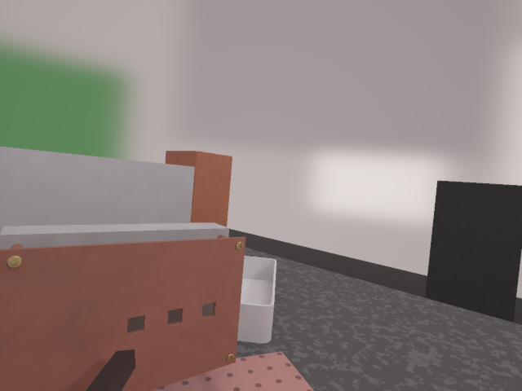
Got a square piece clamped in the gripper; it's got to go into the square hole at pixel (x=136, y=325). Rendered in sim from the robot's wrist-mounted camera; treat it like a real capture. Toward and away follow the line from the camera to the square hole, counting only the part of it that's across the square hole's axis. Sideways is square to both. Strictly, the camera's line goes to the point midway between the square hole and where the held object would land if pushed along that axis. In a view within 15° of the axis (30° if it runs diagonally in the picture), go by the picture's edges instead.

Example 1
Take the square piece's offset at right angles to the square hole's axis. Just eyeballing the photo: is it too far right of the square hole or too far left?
It's too far left.
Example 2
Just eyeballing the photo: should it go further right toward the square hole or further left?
It should go further right.
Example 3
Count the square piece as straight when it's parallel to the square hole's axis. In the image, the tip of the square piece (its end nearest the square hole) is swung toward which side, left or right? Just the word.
right
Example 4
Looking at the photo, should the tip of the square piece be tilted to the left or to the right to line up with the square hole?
To the left.
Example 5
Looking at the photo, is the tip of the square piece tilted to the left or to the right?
To the right.
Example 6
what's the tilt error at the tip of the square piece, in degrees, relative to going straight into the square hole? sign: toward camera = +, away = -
-19°
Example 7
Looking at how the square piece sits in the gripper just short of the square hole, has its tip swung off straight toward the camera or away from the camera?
Its tip has swung 19° away from the camera.
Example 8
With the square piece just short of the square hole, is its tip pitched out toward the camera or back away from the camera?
Back away from the camera
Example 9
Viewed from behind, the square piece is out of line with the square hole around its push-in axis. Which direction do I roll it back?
Clockwise
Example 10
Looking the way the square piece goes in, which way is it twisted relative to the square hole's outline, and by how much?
Counterclockwise, 7°
